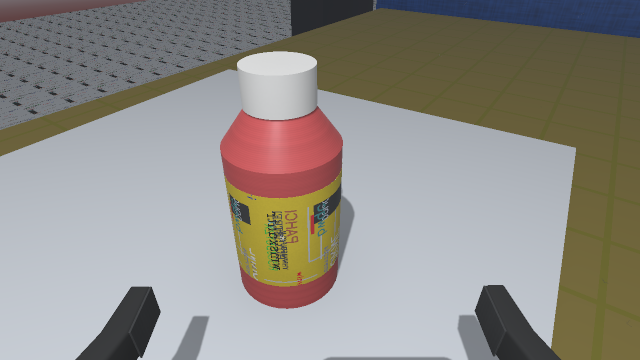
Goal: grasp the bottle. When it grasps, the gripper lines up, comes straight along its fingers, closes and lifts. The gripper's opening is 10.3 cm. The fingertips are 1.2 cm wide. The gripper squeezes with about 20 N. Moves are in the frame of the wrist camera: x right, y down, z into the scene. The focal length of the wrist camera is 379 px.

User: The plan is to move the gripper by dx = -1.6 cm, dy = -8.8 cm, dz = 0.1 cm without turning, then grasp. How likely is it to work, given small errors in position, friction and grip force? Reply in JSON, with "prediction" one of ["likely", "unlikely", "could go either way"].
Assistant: {"prediction": "unlikely"}

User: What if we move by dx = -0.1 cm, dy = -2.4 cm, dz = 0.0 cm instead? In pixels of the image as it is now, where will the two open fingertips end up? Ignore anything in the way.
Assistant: (154, 223) and (477, 222)

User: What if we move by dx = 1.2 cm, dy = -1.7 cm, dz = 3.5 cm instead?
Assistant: (222, 231) and (472, 230)
